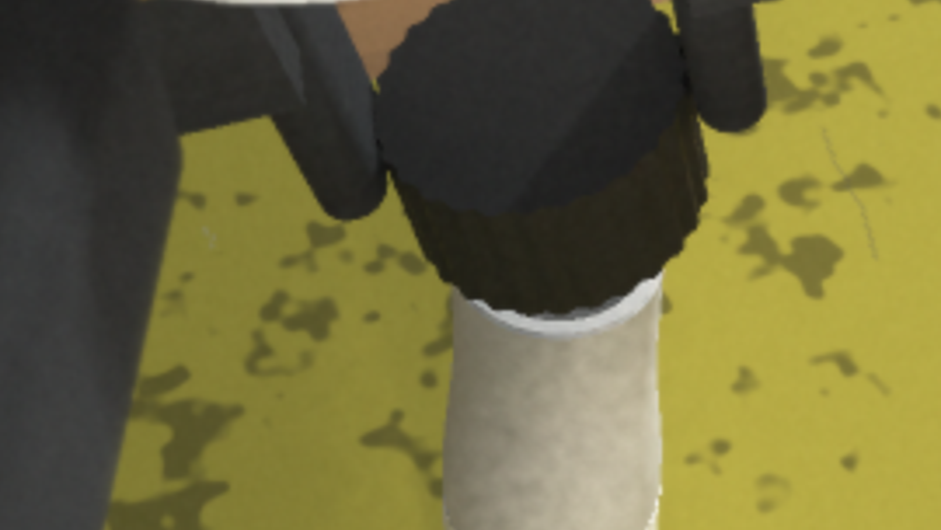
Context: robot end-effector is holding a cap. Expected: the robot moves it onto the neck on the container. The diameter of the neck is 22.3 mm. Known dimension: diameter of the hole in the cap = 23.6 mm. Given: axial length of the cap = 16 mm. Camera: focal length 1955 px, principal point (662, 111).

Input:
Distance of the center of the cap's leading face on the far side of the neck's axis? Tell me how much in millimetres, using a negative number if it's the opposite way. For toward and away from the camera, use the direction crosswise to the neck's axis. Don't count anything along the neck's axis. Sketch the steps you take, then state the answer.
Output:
Leading end at (560, 190), neck at (557, 253)
Gap along the axis ≈ 16.9 mm
Pushed straight on, it lands at (557, 304)
Its miss has a component of 51.0 px nearer to the camera
Scale that way ≈ 7.31 px/mm
Offset = 51.0 / 7.31 = 7.0 mm
=> -7.0
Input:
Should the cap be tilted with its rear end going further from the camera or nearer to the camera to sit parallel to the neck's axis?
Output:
Further
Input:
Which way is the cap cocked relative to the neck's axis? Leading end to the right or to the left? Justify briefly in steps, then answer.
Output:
Leading end at (560, 190)
10 mm back along its center line: (540, 124)
If it were straight, that would be at (562, 114)
The difference has a component of 22.4 px to the left
At about 10.86 px/mm, that's 22.4 / 10.86 = 2.1 mm
Its rear end leans asin(2.1 / 10) = 12° that way, so its leading end points to the right
=> Right
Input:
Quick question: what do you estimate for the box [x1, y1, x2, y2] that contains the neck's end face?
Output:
[455, 180, 659, 333]
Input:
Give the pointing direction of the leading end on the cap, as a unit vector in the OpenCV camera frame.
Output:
[0.15, 0.63, 0.76]
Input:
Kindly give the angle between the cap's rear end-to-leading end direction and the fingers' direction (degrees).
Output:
8°
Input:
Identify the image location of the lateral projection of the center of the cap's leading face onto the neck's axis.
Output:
(561, 138)
